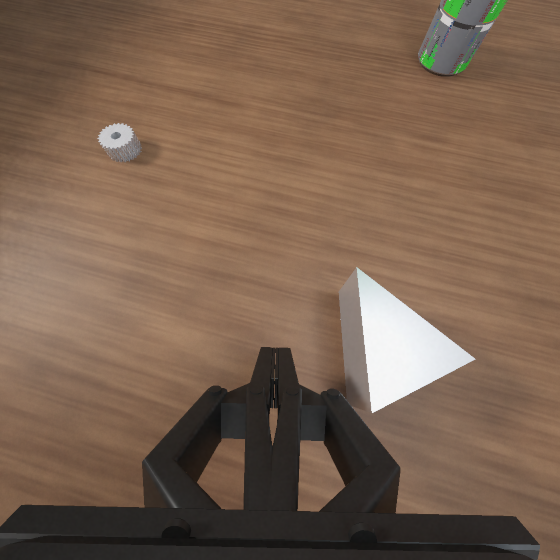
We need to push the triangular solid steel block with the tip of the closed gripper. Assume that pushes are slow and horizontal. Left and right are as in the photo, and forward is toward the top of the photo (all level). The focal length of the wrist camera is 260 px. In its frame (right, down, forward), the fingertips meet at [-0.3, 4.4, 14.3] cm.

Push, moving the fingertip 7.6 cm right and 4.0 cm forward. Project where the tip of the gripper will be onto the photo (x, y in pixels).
[400, 290]

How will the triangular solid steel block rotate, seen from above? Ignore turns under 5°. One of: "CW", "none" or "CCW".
CW
